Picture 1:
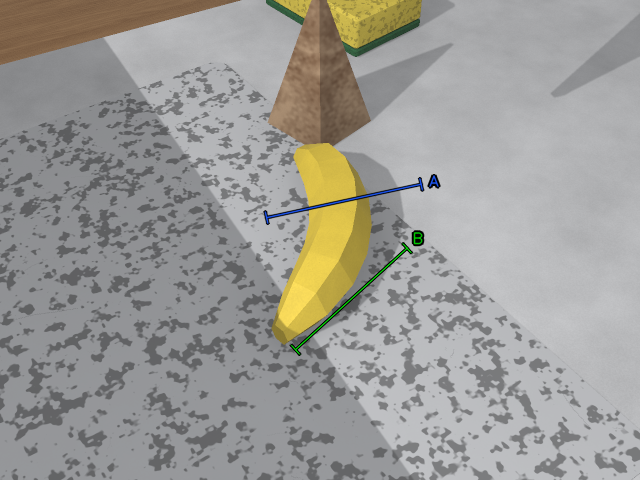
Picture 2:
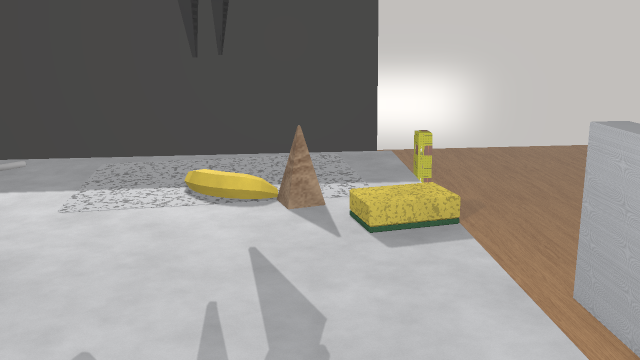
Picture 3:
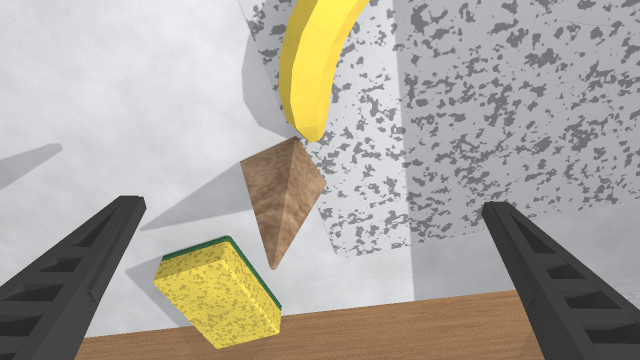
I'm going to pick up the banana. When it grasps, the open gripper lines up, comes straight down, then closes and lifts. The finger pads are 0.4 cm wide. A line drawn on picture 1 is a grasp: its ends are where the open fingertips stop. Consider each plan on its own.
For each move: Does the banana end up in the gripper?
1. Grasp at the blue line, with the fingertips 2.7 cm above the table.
No.
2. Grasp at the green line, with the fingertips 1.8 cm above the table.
No.
